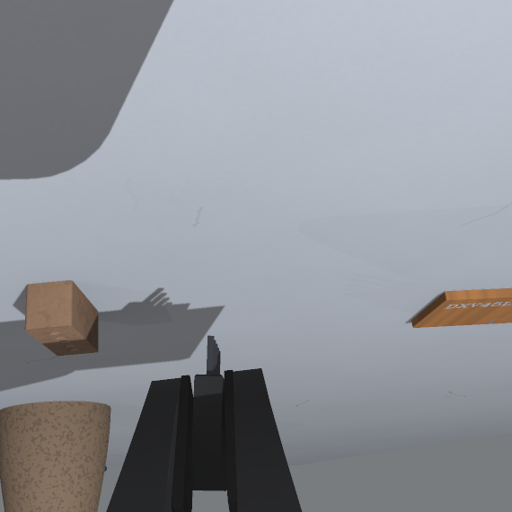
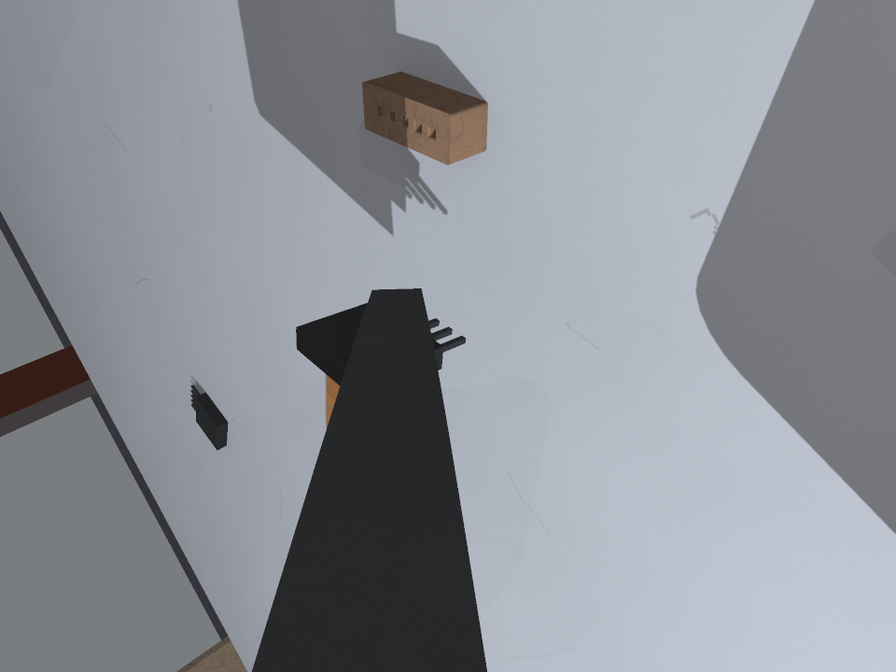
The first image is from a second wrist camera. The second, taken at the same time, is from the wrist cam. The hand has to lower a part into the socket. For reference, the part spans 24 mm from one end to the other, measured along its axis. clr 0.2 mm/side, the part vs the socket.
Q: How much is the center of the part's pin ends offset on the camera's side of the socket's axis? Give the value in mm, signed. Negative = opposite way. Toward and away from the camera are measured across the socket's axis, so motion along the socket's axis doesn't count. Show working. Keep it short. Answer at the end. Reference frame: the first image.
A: The first image: leading end at (214, 344), socket at (64, 341)
The second image: leading end at (437, 321), socket at (404, 122)
Let g be the gap along the axis, d the offset away from the first image's camera, and s the offset to the right in the first image
s ≈ 27.5 mm
In the first image it looks 1.1 mm out along the axis: 0.97 g + 0.24 d - 0.02 s = 1.1
In the second image it looks 34.3 mm across the axis (down is positive): -0.59 d + 0.81 s = 34.3
Solving: g = 6.7 mm, d = -20.4 mm
Answer: 20.4
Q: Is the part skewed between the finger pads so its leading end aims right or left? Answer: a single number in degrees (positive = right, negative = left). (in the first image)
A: 7
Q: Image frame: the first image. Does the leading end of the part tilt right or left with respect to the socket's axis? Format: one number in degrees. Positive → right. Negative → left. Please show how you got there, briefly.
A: Leading end at (214, 344)
20 mm back along its center line: (210, 467)
If it were straight, that would be at (222, 466)
The difference has a component of 11.1 px left
At about 6.13 px/mm, that's 11.1 / 6.13 = 1.8 mm
Its rear end leans asin(1.8 / 20) = 5° that way, so its leading end points right
Answer: 5
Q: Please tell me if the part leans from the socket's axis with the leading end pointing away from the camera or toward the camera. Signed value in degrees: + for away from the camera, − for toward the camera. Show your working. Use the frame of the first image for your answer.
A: If it were straight, the part would be seen about 77° from end-on
It's seen about 80° from end-on
Its rear end leans 80 - 77 = 3° away from the camera, so its leading end points toward the camera
Answer: -3
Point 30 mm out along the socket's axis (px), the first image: (60, 506)
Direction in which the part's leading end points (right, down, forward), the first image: [0.02, -0.92, 0.38]
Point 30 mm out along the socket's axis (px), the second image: (252, 171)
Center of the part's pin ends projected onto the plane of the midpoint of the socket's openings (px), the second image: (464, 307)
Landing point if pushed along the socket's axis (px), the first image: (211, 306)
